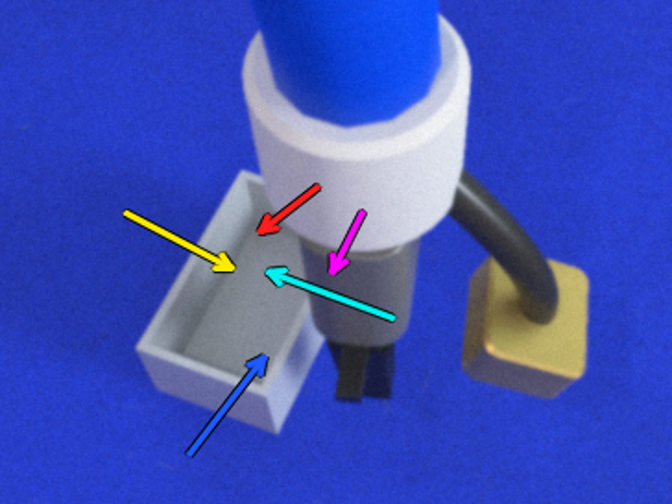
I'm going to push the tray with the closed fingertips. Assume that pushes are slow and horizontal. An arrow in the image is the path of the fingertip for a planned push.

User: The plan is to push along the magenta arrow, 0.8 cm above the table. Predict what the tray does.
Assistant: It slides, and turns clockwise by about 10° (seen from above).
